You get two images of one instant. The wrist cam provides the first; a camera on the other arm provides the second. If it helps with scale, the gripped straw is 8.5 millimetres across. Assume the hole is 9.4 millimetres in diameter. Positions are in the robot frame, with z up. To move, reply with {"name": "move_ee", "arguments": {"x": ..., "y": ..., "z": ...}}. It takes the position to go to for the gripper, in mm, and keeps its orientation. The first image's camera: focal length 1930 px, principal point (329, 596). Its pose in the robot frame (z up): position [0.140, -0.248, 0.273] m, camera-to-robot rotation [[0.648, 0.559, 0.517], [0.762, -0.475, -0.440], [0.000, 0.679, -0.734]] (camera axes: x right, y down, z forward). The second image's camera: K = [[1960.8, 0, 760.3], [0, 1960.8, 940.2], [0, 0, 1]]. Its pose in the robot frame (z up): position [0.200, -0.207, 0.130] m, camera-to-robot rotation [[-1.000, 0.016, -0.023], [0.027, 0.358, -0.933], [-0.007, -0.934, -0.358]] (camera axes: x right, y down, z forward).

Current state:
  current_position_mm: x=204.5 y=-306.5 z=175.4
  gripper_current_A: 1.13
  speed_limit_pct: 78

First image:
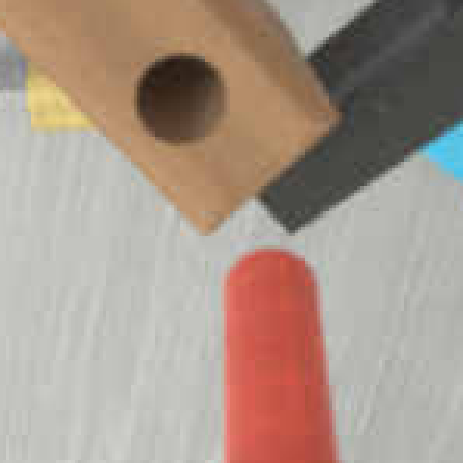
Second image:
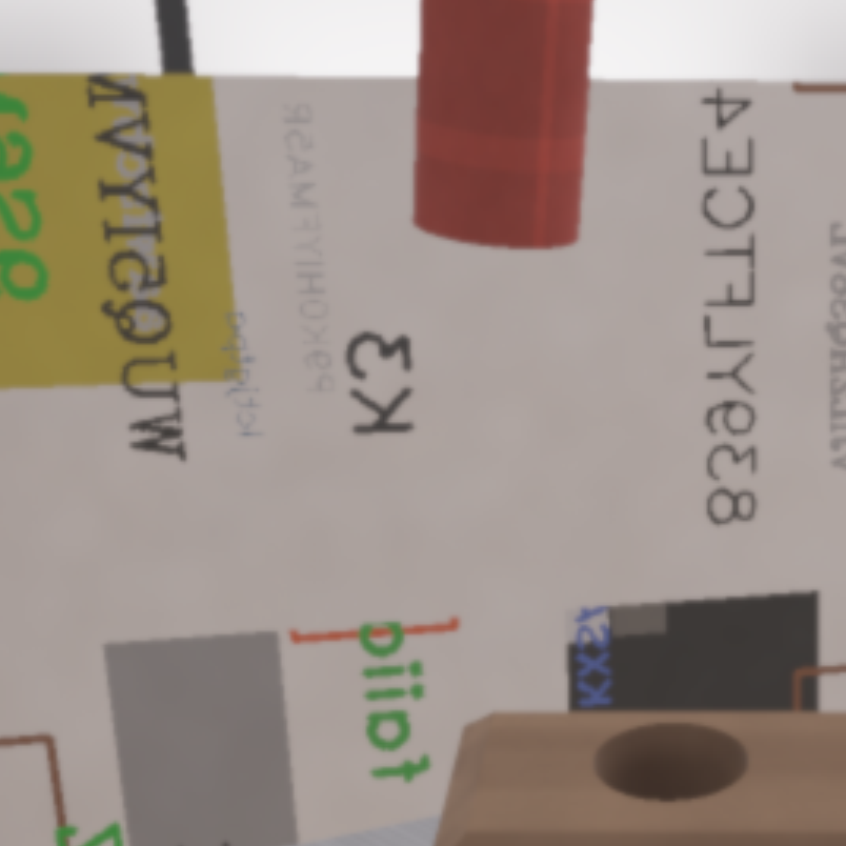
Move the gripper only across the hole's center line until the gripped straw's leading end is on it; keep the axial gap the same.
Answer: {"name": "move_ee", "arguments": {"x": 196.3, "y": -304.4, "z": 174.9}}
